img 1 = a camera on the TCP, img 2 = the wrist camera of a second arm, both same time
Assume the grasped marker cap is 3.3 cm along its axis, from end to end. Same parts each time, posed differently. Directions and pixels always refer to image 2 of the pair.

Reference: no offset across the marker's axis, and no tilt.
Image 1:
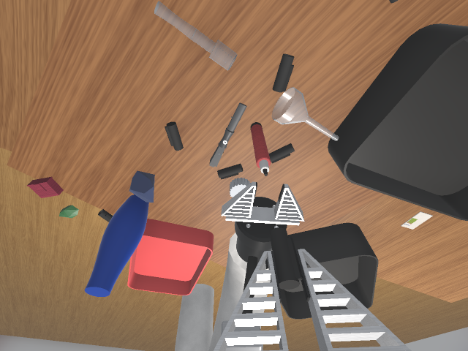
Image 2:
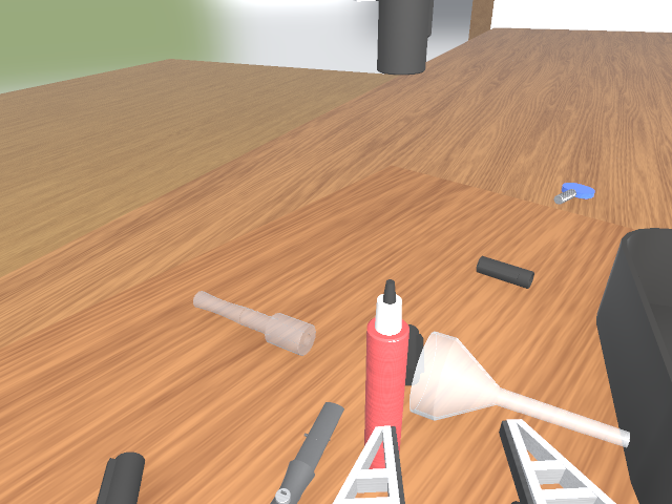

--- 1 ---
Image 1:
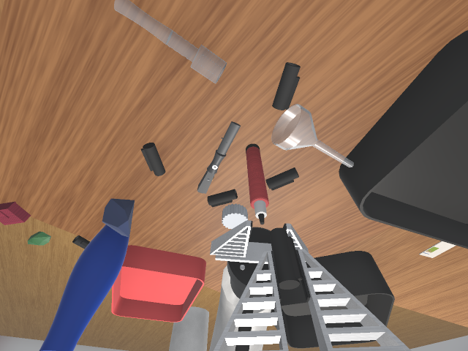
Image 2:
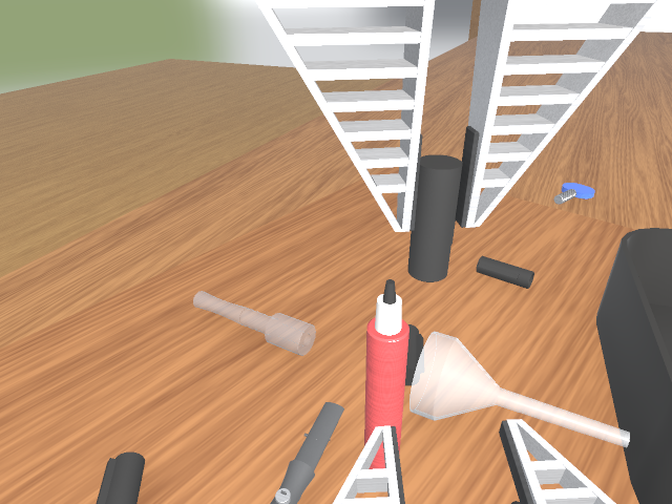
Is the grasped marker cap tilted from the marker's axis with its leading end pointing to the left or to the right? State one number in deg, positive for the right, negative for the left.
-1

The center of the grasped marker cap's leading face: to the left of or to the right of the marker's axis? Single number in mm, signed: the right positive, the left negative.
10.4

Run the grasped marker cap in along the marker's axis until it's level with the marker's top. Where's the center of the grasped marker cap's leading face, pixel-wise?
[426, 286]

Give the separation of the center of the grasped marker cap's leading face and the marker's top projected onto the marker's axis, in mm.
4.8

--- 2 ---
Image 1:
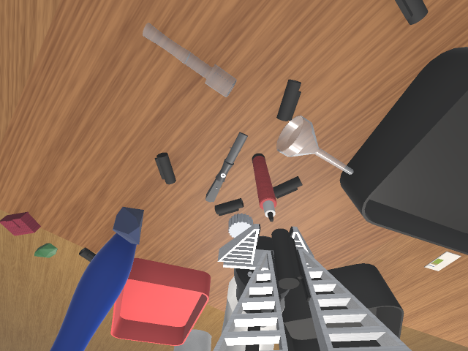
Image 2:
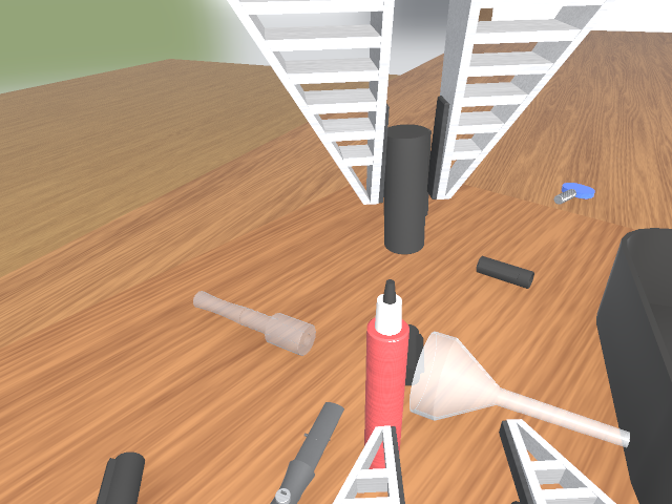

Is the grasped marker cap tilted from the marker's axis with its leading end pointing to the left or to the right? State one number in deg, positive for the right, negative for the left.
3

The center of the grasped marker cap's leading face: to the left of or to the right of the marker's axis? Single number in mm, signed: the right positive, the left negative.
3.3

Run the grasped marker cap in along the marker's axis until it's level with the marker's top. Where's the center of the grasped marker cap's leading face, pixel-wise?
[401, 280]

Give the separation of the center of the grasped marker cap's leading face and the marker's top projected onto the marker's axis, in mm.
12.1

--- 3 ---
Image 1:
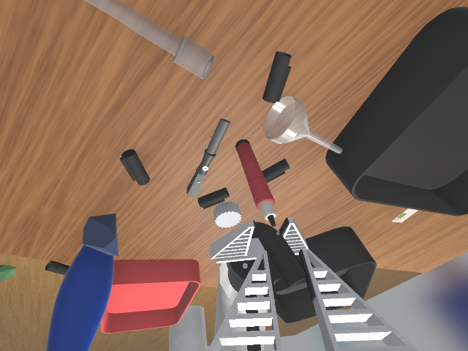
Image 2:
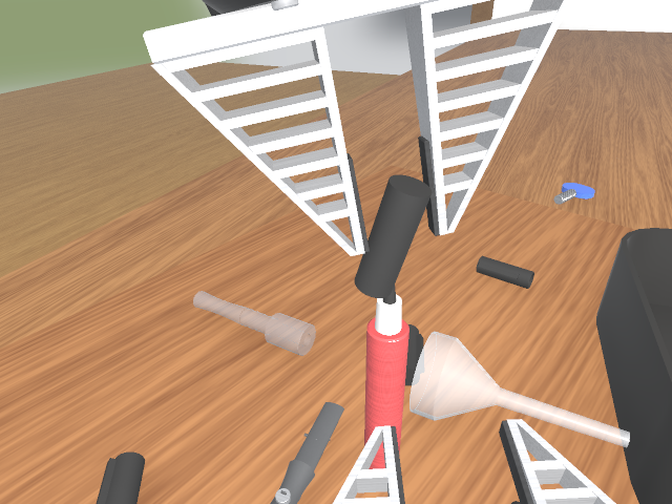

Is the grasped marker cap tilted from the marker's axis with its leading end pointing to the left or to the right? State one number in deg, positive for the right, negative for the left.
-15

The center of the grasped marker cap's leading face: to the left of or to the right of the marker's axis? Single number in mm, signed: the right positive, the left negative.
-5.0

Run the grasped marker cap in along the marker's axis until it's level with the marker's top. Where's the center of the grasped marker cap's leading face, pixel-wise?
[372, 290]

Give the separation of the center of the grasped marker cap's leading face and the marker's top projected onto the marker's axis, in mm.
1.5
